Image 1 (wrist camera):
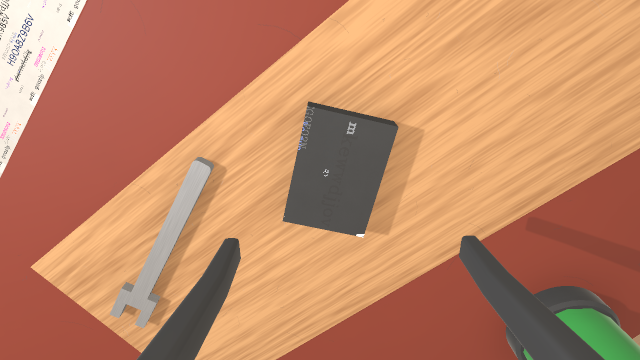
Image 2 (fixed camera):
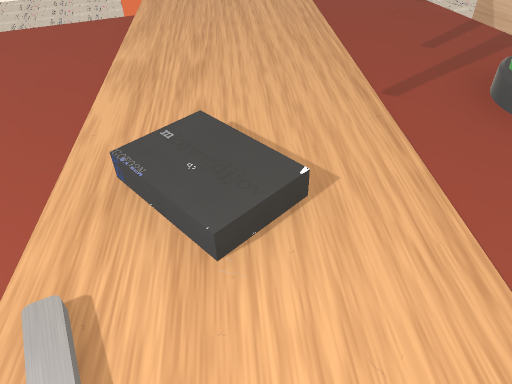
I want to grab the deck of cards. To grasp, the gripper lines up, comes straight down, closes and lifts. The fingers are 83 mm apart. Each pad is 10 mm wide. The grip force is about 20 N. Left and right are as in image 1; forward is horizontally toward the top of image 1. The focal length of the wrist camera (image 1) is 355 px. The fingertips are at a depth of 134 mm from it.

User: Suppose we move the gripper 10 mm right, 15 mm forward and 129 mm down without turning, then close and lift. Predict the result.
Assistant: It's held firmly, and lifts cleanly.

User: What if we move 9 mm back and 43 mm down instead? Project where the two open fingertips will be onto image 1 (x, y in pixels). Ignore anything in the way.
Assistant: (259, 217) and (426, 215)

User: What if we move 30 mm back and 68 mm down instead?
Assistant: (268, 228) and (410, 226)

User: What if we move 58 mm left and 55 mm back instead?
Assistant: (118, 356) and (308, 355)

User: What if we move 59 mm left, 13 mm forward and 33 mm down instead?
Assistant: (122, 182) and (306, 180)

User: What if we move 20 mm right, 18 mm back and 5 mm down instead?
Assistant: (295, 279) and (498, 277)

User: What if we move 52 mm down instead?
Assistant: (261, 192) and (423, 190)

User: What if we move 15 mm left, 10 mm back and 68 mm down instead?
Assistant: (239, 196) and (386, 195)

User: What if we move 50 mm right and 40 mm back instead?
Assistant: (366, 331) and (564, 329)
